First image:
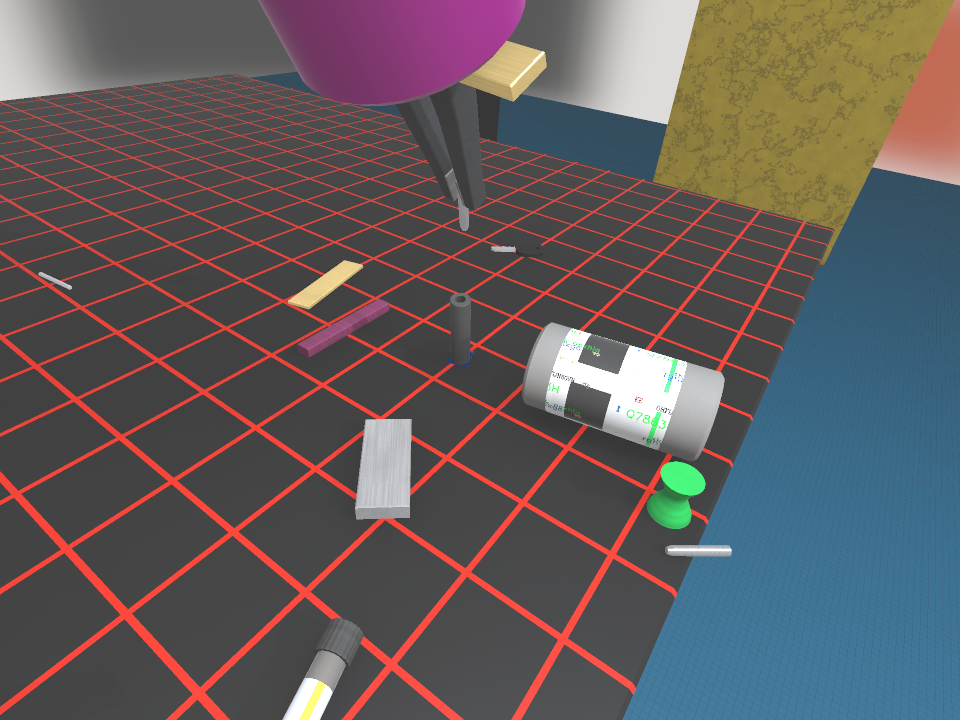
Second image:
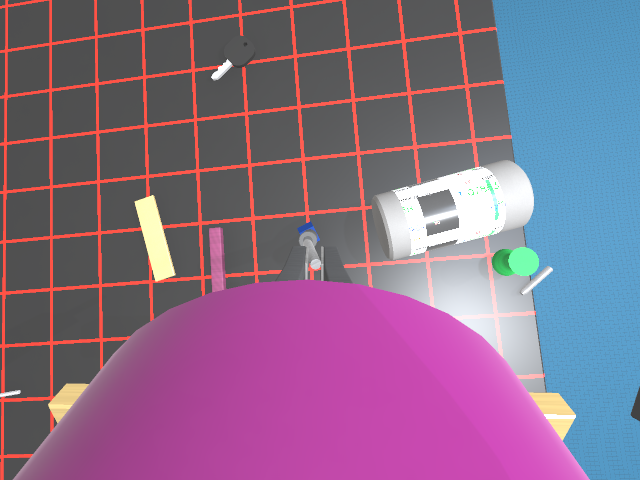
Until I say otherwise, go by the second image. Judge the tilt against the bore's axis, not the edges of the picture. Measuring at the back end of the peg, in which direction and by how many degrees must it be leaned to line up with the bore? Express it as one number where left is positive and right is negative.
+9.8°
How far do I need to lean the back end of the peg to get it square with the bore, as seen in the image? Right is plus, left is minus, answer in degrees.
-9.8°
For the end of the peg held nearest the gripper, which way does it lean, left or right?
right
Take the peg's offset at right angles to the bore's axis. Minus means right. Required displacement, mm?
1.0 mm
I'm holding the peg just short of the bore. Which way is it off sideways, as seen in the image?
Right.
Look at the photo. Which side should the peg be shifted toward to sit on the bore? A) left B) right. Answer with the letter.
A
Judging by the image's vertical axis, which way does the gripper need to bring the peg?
Down
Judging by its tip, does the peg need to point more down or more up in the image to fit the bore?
down
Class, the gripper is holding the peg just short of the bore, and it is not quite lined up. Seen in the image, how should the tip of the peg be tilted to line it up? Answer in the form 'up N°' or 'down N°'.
down 15.2°
